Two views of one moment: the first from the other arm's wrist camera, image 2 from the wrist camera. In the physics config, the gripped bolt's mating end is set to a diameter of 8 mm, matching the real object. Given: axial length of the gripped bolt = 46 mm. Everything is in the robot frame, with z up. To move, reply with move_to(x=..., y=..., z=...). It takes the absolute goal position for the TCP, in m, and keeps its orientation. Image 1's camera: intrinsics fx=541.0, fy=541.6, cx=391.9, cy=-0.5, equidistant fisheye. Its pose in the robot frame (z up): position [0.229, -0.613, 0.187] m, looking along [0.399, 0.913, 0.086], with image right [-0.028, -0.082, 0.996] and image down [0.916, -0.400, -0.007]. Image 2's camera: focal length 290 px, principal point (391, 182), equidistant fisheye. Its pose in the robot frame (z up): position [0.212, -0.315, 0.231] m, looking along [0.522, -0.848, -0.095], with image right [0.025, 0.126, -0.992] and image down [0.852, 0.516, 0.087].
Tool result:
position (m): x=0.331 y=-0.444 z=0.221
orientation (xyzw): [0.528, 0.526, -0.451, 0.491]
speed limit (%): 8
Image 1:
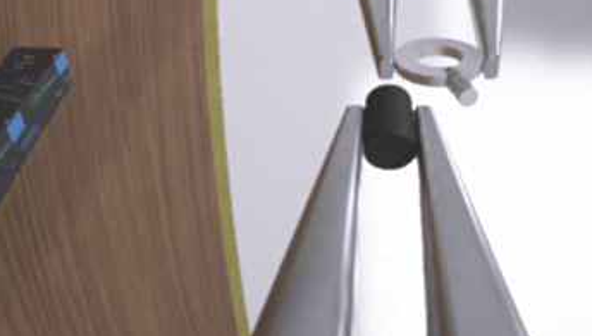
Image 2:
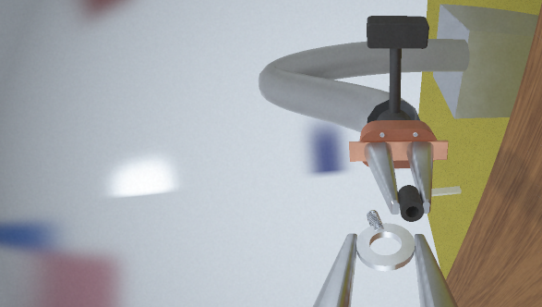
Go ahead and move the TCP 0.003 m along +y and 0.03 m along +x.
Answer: move_to(x=0.361, y=-0.441, z=0.221)
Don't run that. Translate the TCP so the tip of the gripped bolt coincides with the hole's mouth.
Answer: move_to(x=0.332, y=-0.444, z=0.194)
